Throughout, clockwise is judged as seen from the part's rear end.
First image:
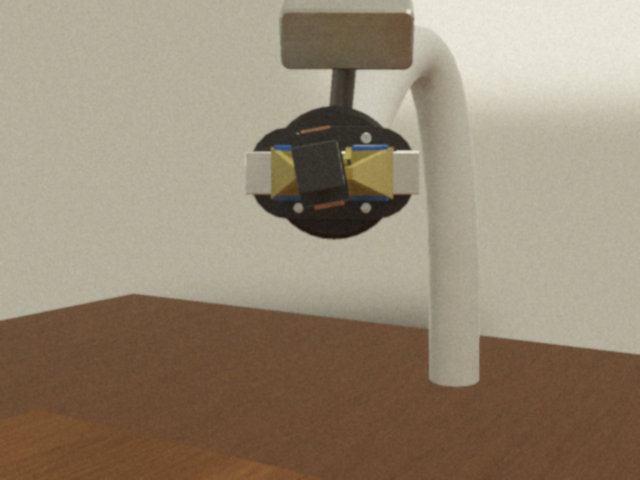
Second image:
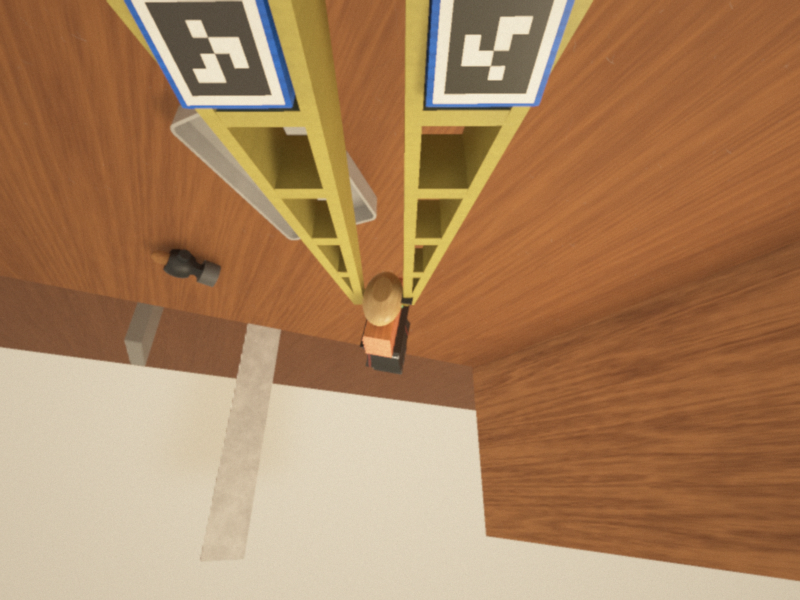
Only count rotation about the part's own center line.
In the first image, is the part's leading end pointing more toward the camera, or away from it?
toward

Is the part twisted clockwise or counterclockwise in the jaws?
clockwise

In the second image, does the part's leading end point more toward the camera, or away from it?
away
